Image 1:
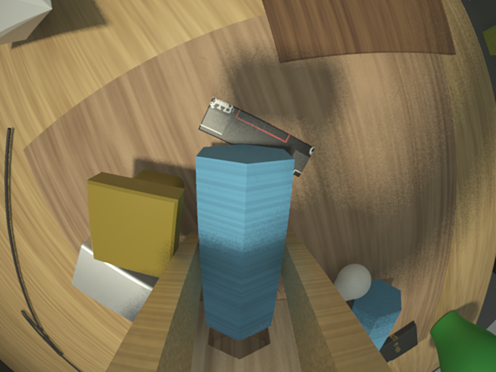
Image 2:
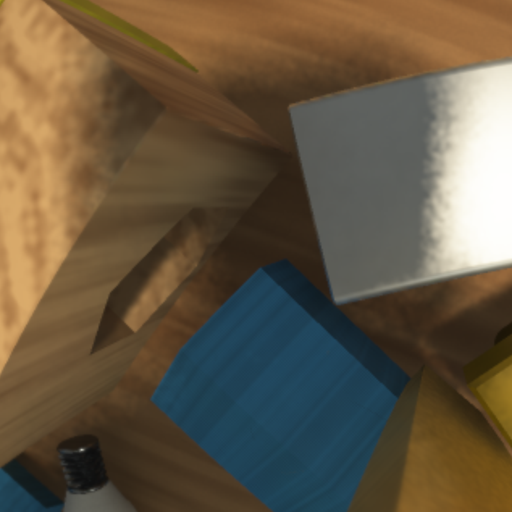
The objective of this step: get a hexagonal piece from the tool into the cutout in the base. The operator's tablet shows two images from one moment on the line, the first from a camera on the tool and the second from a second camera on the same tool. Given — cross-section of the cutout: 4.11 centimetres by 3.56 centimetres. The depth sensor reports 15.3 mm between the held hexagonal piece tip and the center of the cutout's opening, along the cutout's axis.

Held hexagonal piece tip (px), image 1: (238, 312)
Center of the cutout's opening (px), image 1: (238, 331)
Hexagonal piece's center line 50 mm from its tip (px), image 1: (241, 238)
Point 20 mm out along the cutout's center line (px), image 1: (238, 310)
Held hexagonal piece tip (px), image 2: (218, 326)
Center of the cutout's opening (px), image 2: (159, 277)
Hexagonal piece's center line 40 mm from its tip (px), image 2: (363, 460)
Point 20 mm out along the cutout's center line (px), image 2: (232, 344)
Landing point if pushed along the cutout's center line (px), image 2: (164, 276)
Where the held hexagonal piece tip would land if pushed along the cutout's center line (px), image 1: (238, 328)

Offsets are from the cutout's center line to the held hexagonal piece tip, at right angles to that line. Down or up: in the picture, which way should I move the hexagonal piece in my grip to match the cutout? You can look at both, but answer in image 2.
down

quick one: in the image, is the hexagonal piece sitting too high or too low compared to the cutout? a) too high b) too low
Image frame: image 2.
a

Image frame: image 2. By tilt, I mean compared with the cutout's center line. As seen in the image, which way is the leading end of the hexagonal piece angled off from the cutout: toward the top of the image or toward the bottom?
top

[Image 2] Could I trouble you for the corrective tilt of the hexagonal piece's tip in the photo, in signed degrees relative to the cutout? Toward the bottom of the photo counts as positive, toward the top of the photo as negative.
+2°

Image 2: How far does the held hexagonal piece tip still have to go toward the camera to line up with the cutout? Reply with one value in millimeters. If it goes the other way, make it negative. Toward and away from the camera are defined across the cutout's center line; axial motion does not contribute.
2.2

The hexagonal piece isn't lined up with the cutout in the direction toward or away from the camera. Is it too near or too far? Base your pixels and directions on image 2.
Too far

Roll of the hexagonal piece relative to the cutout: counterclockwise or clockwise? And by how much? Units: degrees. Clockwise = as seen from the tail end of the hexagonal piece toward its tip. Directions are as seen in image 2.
0°

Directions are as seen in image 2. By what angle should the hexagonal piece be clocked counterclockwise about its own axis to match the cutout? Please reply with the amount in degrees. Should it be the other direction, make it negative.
0
